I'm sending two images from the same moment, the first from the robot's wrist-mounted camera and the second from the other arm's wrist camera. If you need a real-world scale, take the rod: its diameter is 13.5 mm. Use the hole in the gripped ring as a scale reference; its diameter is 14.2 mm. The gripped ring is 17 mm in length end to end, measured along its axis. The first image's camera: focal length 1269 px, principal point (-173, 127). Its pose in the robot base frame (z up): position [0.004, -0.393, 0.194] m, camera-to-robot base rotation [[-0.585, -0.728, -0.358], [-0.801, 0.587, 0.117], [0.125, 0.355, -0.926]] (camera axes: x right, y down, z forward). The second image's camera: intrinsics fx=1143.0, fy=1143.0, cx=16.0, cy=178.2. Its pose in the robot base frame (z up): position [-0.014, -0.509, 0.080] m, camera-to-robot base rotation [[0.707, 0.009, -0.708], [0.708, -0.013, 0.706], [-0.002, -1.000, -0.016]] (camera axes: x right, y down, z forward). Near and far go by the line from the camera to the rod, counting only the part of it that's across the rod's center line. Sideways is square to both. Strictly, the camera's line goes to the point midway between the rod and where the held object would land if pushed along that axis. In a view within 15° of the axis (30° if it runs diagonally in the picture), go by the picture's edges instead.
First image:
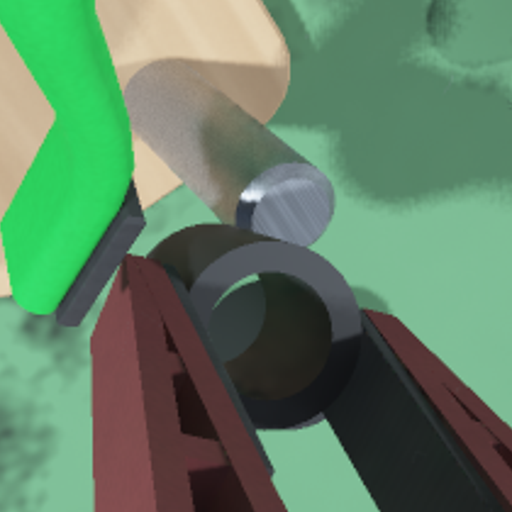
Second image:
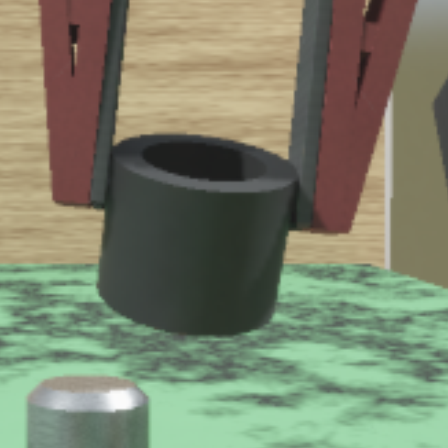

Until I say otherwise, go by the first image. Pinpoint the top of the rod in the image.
(290, 216)
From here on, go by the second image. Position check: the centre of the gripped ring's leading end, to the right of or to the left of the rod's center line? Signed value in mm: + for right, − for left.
11.0
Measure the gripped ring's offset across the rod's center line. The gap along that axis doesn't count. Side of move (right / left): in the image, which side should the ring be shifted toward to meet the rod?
Left
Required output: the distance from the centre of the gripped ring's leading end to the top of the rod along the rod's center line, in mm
8.2 mm
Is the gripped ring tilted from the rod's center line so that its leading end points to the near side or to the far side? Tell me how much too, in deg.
Far side, 17°
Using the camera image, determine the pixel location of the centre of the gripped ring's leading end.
(184, 297)
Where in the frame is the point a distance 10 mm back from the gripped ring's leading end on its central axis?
(195, 218)
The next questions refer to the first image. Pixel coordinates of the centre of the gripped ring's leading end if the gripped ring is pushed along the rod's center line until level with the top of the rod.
(184, 276)
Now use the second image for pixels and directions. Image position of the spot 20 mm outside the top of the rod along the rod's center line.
(87, 200)
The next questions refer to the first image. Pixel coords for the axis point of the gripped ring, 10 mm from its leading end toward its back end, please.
(243, 323)
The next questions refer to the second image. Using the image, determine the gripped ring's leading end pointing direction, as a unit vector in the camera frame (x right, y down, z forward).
[-0.08, 0.94, 0.32]
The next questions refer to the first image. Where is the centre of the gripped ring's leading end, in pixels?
(209, 307)
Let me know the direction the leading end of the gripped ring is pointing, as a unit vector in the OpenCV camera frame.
[-0.09, -0.04, 1.00]
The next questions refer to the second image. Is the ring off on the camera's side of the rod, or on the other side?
the other side
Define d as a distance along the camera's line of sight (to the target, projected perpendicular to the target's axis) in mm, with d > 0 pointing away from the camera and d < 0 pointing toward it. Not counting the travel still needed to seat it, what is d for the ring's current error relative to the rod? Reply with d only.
10.9
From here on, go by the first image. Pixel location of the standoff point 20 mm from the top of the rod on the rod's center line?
(372, 290)
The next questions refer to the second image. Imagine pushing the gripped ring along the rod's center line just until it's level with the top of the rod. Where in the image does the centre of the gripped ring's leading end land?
(184, 367)
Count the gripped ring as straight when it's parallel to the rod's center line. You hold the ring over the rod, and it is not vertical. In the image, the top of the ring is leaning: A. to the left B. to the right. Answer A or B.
B
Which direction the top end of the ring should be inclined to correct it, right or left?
It should be inclined to the left.
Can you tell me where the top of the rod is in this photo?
(87, 383)
